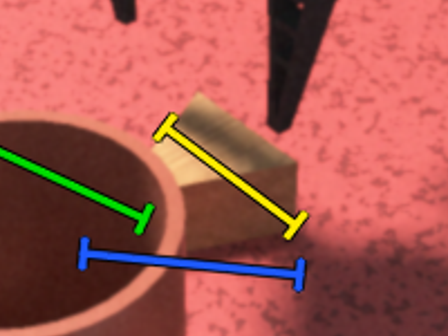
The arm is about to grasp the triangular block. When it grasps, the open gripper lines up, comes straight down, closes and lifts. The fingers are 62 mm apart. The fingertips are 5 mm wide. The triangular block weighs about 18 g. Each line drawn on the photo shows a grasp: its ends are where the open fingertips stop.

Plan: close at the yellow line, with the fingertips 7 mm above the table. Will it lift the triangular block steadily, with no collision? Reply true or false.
true
